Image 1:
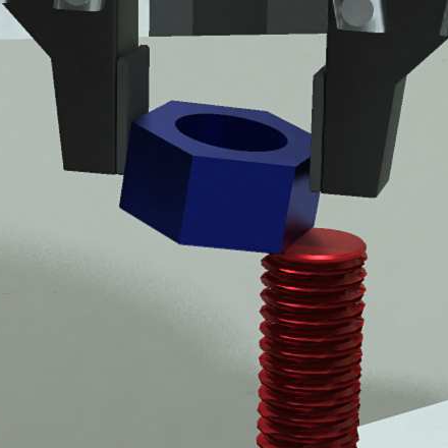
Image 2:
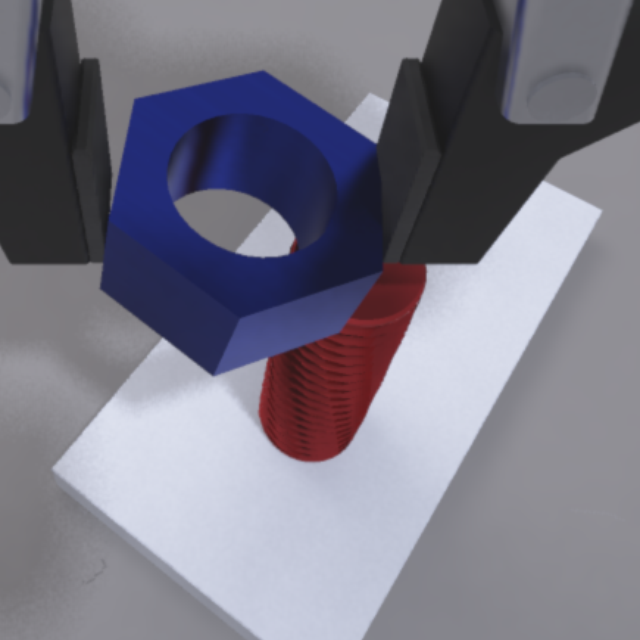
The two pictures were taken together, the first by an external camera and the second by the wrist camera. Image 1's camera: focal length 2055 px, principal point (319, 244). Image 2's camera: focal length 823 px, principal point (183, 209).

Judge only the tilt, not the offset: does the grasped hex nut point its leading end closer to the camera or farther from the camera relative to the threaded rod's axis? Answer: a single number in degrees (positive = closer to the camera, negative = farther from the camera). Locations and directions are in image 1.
-4
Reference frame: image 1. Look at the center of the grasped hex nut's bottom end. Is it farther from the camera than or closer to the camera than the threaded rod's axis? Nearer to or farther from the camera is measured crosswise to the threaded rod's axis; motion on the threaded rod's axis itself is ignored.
farther
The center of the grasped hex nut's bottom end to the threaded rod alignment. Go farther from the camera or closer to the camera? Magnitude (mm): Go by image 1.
closer, 3.3 mm
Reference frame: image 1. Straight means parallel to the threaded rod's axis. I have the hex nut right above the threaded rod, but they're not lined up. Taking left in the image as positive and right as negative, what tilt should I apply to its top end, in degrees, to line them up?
8°
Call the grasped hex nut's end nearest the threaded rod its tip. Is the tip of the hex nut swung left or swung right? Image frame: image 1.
It's swung left.
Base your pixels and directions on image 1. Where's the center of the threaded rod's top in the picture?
(314, 241)
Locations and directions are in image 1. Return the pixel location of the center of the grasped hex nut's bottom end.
(217, 218)
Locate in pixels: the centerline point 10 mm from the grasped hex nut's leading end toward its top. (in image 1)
(227, 155)
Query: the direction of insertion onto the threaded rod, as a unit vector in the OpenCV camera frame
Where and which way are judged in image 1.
[-0.04, 0.96, 0.28]
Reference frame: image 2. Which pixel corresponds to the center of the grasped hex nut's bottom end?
(226, 252)
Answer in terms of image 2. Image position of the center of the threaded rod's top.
(358, 262)
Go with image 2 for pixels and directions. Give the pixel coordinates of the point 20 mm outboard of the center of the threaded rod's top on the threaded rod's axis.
(396, 148)
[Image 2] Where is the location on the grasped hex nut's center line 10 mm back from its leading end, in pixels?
(245, 201)
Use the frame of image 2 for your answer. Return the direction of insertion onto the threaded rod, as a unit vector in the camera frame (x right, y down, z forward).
[0.00, 0.58, 0.82]
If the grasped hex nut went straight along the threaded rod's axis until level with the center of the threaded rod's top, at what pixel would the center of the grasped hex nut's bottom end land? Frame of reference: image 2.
(225, 262)
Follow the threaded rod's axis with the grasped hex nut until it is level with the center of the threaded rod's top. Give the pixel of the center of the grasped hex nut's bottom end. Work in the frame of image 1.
(216, 232)
